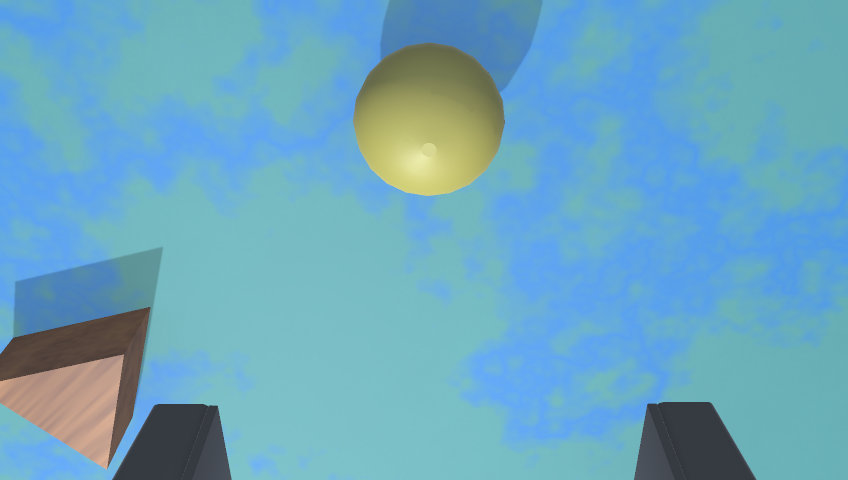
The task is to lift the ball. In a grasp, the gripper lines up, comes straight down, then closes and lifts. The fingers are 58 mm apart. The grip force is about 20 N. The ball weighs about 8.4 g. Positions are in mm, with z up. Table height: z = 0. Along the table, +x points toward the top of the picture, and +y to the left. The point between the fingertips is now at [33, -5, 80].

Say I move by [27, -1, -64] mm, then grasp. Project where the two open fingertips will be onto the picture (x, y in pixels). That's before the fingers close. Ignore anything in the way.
[291, 120] and [585, 118]

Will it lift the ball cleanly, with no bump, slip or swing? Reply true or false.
true

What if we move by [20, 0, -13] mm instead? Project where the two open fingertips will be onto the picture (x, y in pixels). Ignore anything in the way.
[230, 292] and [635, 290]

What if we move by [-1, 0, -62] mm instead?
[295, 249] and [567, 247]

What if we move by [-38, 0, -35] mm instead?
[289, 467] and [569, 466]
